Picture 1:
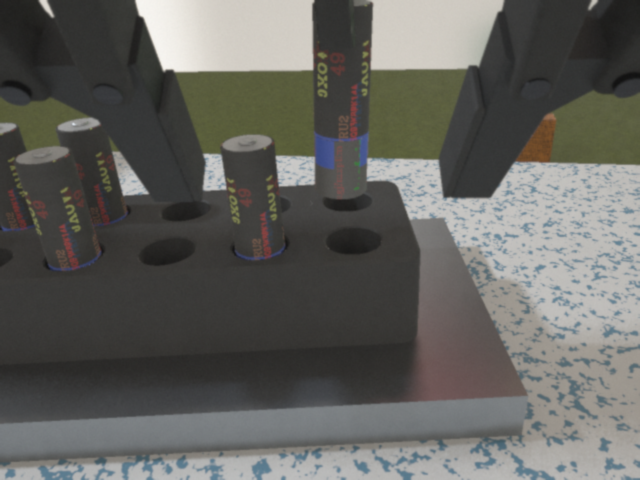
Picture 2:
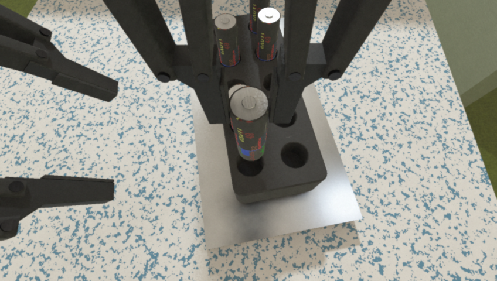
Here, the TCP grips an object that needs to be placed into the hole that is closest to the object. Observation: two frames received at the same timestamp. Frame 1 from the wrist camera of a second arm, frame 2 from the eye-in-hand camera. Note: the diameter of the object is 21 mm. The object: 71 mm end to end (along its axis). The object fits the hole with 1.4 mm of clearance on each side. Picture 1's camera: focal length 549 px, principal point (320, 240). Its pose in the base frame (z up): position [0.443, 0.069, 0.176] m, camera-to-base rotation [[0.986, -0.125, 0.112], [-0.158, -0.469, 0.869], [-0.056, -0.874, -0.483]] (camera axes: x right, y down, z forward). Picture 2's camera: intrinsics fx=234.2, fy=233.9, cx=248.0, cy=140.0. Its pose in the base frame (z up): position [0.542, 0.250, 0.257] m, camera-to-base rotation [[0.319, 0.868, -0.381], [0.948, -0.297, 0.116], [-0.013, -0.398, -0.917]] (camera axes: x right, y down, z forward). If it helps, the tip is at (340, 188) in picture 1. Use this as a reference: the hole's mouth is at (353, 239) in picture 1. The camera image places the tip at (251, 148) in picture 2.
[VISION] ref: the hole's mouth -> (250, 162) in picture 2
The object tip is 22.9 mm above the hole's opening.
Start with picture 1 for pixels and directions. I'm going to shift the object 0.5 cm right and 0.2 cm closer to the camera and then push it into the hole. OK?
No. Swing the object's top 3 degrees left, pivoting on its tip. Then make that move, and guide it straight in.
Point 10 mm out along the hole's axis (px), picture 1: (352, 218)
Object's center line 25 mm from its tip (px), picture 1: (341, 129)
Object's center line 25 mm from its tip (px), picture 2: (250, 136)
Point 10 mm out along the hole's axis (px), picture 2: (250, 159)
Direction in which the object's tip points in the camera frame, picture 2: [0.03, 0.35, 0.94]
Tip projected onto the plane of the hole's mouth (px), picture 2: (251, 157)
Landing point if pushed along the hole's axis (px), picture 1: (342, 237)

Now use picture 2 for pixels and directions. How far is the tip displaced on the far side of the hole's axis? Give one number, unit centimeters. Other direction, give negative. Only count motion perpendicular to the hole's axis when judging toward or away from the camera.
0.5
